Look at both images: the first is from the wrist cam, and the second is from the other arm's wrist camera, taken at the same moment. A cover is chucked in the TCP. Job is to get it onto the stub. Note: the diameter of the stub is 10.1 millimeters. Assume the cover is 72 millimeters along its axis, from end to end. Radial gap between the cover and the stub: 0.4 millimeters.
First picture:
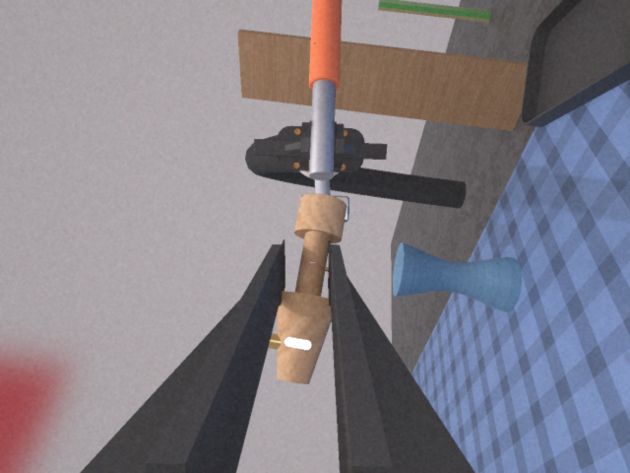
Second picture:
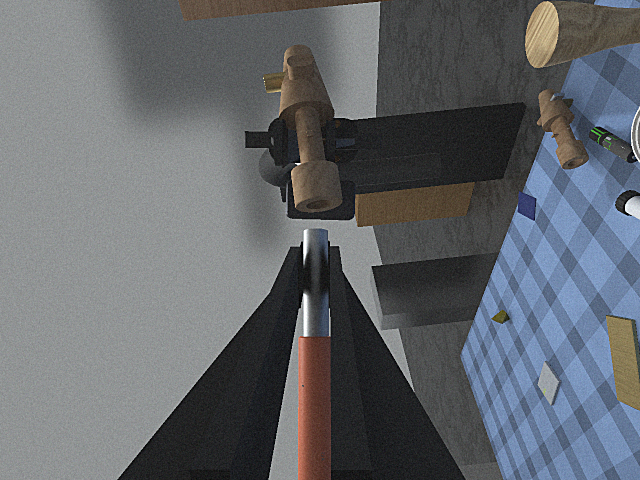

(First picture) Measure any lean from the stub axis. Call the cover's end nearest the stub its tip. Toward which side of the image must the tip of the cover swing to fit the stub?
Left

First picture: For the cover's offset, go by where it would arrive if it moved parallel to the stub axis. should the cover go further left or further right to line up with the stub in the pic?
further left

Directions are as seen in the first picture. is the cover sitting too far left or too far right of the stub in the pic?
too far right

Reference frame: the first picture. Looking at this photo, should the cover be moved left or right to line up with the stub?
It should be moved left.

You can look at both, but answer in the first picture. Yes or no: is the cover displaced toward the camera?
No

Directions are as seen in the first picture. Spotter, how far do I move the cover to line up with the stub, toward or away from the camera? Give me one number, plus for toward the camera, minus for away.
+3.1 mm

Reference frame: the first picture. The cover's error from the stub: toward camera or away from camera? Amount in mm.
Away from camera, 3.1 mm.

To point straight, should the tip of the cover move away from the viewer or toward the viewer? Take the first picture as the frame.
toward
